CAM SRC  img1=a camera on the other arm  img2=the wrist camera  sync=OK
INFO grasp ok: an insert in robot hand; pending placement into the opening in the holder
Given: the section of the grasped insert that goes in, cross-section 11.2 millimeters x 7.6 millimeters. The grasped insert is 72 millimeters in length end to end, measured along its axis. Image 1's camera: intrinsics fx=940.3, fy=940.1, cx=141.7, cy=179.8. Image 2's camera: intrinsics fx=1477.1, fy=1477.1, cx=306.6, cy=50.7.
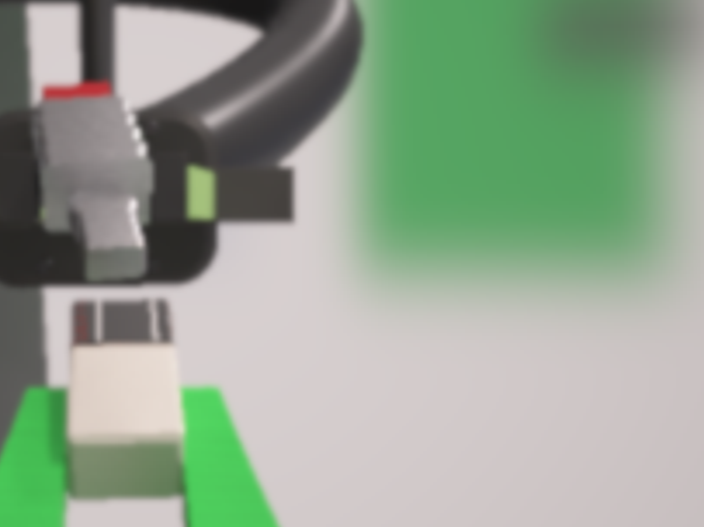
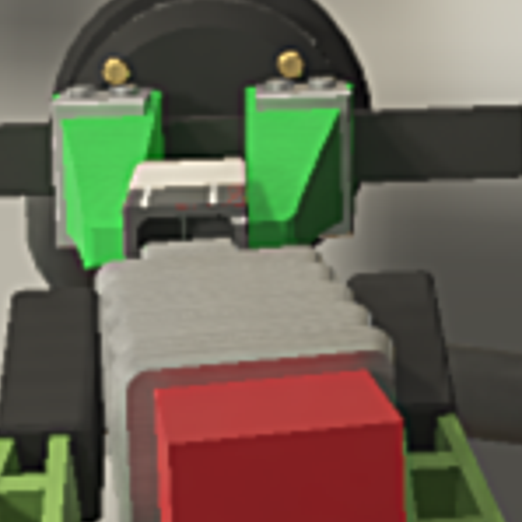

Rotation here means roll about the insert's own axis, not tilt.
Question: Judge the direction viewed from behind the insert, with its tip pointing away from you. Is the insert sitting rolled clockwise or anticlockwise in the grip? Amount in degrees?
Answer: 0 deg
